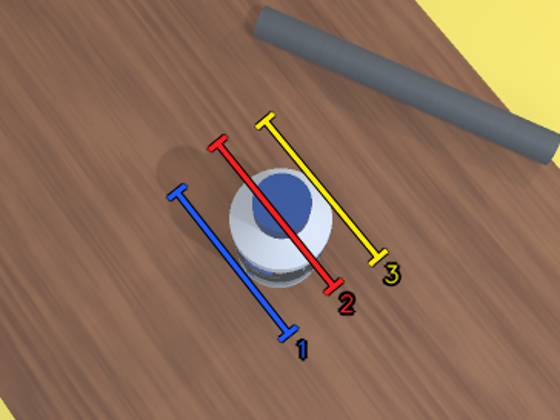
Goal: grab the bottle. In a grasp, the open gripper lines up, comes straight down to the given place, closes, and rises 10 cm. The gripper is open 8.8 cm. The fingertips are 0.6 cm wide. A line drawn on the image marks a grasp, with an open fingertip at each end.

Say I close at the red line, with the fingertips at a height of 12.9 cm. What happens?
It's held firmly, and lifts cleanly.
